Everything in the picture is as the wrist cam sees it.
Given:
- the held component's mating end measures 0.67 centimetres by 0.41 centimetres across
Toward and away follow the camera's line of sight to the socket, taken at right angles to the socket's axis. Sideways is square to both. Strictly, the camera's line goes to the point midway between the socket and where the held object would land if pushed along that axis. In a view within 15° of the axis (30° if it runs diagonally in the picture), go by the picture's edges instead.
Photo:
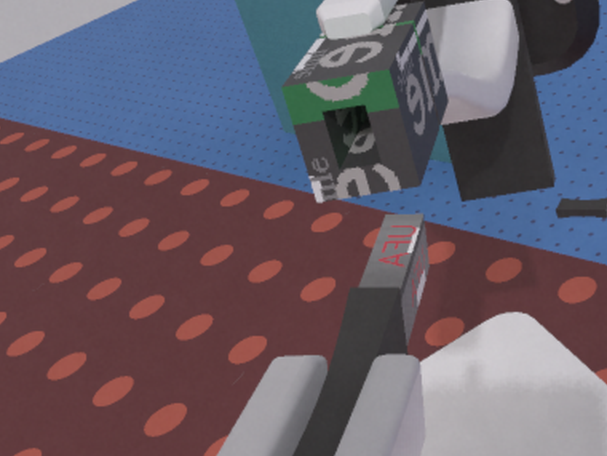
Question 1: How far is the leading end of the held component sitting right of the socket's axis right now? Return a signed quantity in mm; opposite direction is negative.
+10.1

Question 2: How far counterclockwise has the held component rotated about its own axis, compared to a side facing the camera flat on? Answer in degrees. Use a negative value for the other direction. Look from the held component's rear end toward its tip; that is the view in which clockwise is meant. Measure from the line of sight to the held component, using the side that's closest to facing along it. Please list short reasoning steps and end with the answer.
Across its tip, its midline runs from (389, 239) to (427, 238)
Square to the camera, that would run from (390, 233) to (426, 244)
So it's rolled about 20° counterclockwise
Final answer: +20

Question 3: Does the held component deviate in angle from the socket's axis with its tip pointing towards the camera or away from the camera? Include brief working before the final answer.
Tip at (408, 238)
20 mm back along its center line: (364, 376)
If it were straight, that would be at (366, 369)
The difference has a component of 8.2 px away from the camera
At about 9.22 px/mm, that's 8.2 / 9.22 = 0.9 mm
Its rear end leans asin(0.9 / 20) = 3° that way, so its tip points towards the camera
Final answer: towards

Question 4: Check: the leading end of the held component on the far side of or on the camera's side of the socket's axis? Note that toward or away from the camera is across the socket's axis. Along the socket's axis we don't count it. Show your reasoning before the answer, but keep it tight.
Tip at (408, 238), socket at (352, 137)
Gap along the axis ≈ 8.4 mm
Pushed straight in, it lands at (421, 197)
Its miss has a component of 31.8 px away from the camera
Scale that way ≈ 7.56 px/mm
Offset = 31.8 / 7.56 = 4.2 mm
Final answer: far side

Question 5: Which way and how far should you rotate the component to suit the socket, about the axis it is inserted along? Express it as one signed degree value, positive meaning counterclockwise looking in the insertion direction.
+9°

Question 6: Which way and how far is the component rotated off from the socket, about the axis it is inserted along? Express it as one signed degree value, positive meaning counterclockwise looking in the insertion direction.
-9°

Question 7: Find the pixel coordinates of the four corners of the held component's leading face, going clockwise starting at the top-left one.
(386, 213), (424, 212), (430, 264), (392, 264)
